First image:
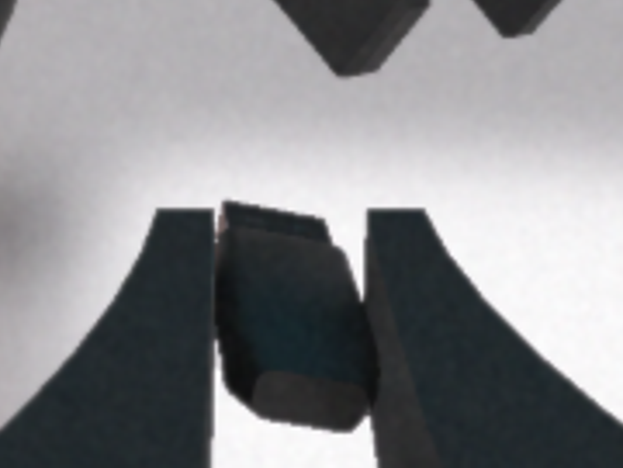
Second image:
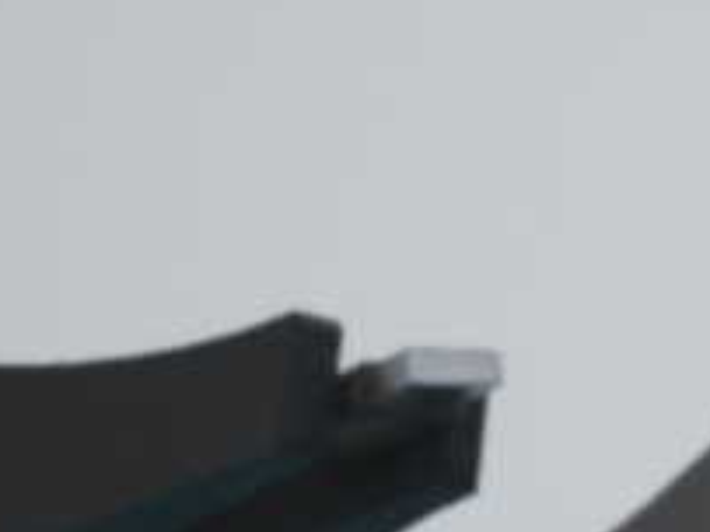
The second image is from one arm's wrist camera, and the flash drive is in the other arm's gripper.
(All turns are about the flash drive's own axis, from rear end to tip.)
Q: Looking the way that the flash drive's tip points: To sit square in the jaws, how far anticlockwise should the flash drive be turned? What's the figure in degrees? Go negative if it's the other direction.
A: 12
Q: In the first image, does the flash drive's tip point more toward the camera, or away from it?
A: away
